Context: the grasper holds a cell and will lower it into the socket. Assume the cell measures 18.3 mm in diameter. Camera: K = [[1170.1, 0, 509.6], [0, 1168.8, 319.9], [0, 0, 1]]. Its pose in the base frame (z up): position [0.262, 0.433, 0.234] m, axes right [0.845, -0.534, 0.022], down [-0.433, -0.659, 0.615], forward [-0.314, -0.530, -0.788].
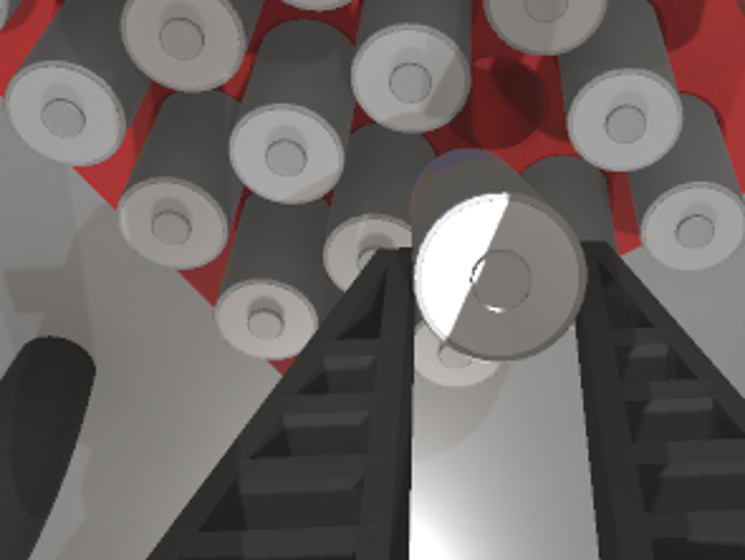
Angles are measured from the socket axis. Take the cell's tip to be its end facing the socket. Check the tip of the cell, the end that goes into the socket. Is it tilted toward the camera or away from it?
Away from it
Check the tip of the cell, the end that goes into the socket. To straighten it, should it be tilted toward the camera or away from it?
Toward the camera
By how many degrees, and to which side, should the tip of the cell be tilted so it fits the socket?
4° to the right
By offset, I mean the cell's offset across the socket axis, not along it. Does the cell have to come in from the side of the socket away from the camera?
No
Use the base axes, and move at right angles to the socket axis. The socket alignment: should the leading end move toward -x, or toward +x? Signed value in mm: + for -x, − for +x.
-3.0
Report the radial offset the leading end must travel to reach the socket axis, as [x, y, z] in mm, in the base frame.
[3.0, -3.5, 0.0]
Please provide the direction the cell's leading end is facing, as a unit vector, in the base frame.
[-0.29, -0.33, -0.90]
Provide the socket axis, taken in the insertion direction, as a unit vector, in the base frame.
[0.00, 0.00, -1.00]
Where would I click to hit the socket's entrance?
(494, 107)
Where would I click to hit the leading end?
(468, 206)
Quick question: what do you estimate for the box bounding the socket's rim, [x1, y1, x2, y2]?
[442, 59, 545, 151]
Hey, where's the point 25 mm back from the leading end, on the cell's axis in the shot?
(478, 227)
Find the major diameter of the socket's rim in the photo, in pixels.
103
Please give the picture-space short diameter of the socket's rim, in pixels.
92
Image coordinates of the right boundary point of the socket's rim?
(545, 106)
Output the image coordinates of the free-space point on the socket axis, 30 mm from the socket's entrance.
(496, 193)
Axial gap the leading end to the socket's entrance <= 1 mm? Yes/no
no
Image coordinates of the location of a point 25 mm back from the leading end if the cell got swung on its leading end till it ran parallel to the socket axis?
(467, 301)
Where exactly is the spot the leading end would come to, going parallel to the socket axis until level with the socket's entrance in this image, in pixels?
(469, 100)
